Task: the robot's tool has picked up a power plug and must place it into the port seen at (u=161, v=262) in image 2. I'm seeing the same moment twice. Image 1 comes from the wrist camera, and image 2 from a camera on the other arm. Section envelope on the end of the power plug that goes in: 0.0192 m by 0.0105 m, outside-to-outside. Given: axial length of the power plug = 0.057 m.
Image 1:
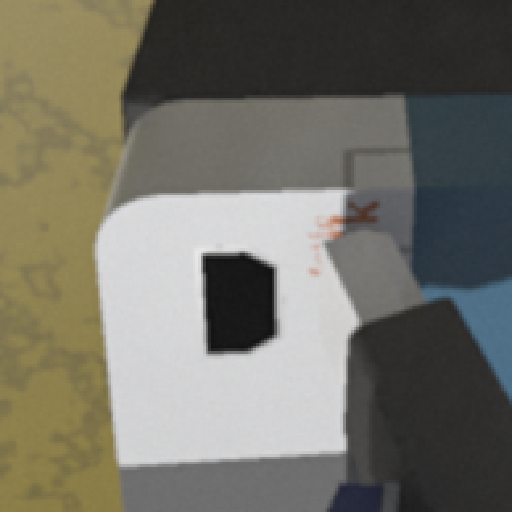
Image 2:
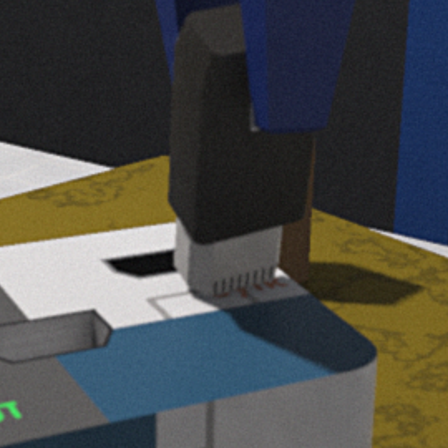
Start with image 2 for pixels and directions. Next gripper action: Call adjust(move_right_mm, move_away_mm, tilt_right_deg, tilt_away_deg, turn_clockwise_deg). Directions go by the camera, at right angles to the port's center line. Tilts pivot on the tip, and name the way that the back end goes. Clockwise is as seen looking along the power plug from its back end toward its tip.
adjust(-13.5, 12.2, -2, 21, 0)
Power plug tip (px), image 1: (353, 277)
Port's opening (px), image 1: (240, 303)
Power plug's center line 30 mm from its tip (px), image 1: (441, 455)
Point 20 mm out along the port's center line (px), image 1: (227, 414)
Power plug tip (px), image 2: (231, 270)
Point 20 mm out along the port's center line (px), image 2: (162, 168)
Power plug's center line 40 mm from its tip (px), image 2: (245, 106)
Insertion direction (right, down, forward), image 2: [-0.07, 0.93, 0.36]
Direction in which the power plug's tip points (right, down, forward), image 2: [-0.15, 0.73, 0.66]
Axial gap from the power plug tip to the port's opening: 3.5 mm
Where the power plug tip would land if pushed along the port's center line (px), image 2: (230, 287)
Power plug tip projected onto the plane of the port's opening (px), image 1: (353, 260)
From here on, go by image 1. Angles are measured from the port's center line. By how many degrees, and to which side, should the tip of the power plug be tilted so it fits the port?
20° to the right
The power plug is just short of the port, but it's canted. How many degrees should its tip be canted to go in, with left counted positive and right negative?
-20°
